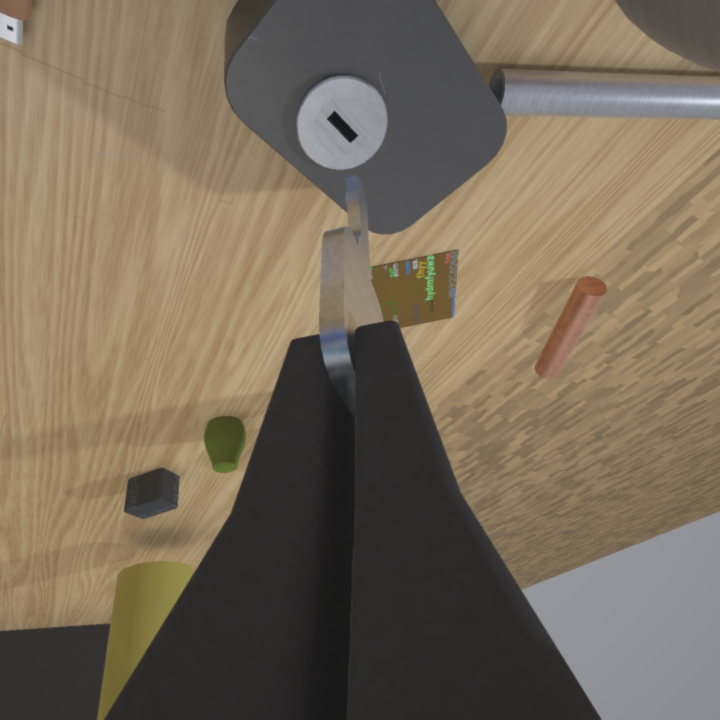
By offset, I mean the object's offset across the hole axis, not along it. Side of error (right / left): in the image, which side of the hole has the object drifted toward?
Left
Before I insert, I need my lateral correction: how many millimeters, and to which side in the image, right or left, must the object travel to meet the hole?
0.7 mm, right
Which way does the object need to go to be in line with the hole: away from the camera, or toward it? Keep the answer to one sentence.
It needs to go away from the camera.
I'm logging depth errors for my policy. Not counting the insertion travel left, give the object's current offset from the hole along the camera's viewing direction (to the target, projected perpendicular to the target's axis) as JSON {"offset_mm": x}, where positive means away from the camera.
{"offset_mm": -4.7}
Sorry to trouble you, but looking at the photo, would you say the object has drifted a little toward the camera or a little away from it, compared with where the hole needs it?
toward
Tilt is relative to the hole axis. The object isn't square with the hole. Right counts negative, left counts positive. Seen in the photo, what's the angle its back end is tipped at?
9°
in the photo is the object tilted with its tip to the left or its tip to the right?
right
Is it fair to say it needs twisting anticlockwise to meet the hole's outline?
Yes
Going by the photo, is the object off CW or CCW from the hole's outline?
It's off 25° CW.
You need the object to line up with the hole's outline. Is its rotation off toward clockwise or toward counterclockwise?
It's off toward clockwise.
